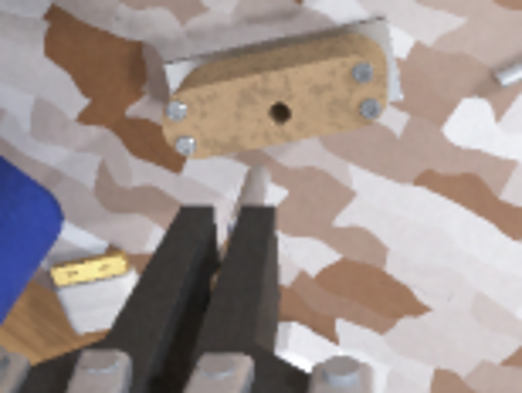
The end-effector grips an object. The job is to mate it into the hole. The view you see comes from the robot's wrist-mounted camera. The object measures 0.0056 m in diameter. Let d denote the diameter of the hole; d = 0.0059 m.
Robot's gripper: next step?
It's lined up and straight, so slide it straight in.
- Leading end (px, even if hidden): (259,175)
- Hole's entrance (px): (279,113)
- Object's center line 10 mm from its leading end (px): (253,193)
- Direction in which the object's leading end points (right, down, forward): [0.00, -0.35, 0.94]
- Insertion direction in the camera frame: [-0.01, -0.33, 0.94]
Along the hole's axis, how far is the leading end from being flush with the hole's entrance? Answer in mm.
Can't tell exactly from this far: roughly 36 to 61 mm. A closer look would settle it.
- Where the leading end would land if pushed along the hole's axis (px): (279,113)
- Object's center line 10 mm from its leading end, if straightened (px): (253,193)
